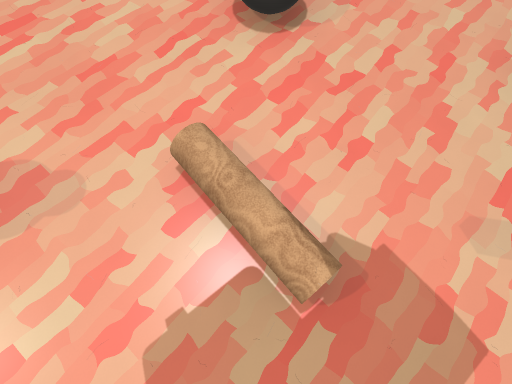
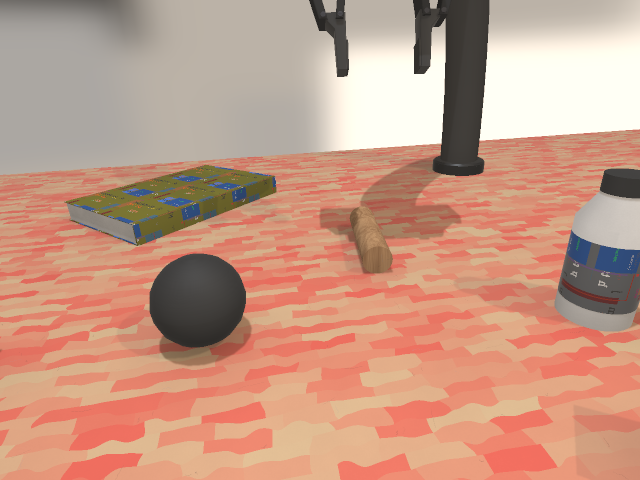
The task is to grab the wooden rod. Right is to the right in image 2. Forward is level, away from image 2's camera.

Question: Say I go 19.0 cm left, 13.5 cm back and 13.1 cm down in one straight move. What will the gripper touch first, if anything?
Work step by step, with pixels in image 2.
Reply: Path of the gripper's tip: (382, 71) to (149, 272)
Height above the table: 17.9 cm to 4.9 cm
After 24.7 cm, a finger hits the ball at (207, 254).
Answer: The ball
